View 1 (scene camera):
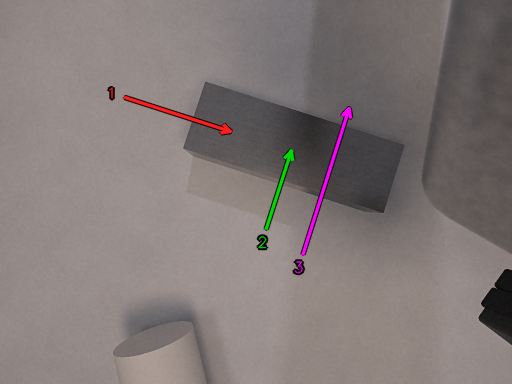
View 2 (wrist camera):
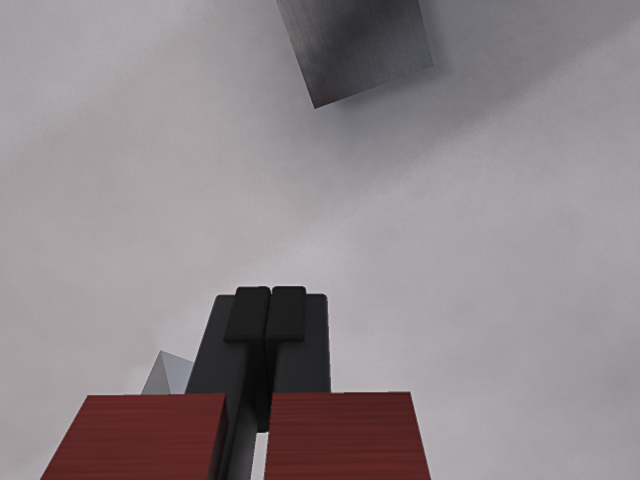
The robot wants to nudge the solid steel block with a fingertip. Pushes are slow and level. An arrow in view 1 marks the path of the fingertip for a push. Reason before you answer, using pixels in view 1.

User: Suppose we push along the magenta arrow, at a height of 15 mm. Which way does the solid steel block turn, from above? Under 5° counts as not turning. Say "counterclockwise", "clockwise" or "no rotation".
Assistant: Center of mass: (290, 151)
Path: (303, 253) to (349, 108)
Looking along the push, its line passes 23 mm right of the center of mass.
Pushing on the right turns it counterclockwise.
Answer: counterclockwise
